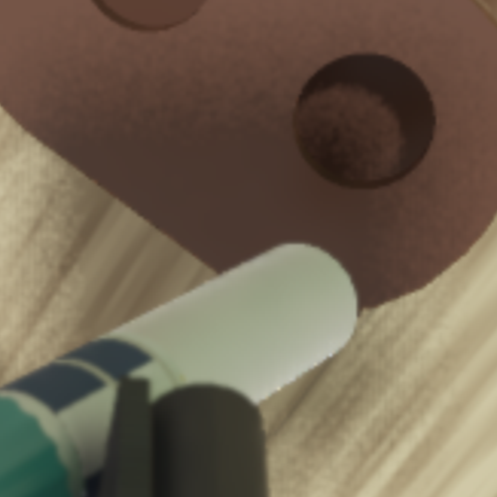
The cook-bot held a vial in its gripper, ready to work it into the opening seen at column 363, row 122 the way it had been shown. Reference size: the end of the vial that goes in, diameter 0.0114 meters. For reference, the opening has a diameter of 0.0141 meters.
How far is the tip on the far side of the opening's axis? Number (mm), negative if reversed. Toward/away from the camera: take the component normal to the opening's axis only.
13.1

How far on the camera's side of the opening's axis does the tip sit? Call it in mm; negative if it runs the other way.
-13.1

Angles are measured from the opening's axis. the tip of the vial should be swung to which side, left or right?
left

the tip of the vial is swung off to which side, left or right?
right

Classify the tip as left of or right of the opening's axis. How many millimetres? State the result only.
Left, 0.3 mm

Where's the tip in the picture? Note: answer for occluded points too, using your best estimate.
[306, 299]

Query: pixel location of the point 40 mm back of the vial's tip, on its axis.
[62, 439]

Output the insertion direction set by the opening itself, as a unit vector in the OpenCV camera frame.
[0.28, -0.38, 0.88]

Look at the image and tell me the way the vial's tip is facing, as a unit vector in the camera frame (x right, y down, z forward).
[0.61, -0.30, 0.73]

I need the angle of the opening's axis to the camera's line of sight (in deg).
14°

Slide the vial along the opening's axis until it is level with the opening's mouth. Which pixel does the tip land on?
[324, 240]

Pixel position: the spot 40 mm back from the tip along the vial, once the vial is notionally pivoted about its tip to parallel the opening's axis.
[248, 485]
